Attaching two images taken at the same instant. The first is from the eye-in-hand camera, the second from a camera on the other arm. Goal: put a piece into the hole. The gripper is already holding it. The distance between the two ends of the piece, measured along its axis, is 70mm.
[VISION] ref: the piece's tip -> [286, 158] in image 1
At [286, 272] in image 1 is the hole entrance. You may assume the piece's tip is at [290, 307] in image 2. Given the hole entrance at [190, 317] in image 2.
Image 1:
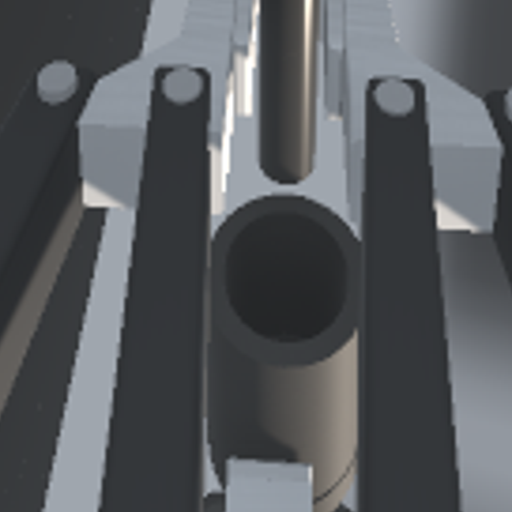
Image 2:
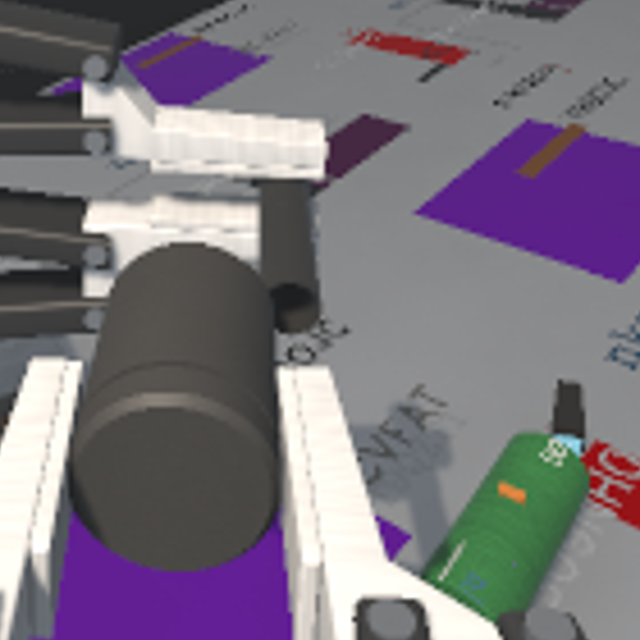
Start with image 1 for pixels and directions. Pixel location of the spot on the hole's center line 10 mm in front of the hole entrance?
[286, 226]
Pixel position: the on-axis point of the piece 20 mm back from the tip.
[288, 68]
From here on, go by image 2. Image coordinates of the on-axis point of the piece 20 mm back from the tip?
[286, 247]
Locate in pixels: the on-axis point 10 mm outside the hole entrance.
[193, 284]
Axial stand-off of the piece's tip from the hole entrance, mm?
5.0 mm
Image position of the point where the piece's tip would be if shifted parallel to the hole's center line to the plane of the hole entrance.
[291, 325]
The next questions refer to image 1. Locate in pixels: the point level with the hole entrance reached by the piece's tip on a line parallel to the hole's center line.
[286, 179]
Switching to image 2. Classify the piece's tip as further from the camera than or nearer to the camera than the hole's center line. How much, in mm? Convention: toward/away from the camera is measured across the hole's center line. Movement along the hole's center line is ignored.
0.7 mm further
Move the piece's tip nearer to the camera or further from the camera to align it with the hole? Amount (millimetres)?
0.7 mm nearer
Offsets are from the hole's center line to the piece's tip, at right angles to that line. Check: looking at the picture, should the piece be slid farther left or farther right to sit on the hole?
Farther left
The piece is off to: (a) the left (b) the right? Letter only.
b
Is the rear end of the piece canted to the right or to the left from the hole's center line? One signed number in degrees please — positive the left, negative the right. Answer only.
0
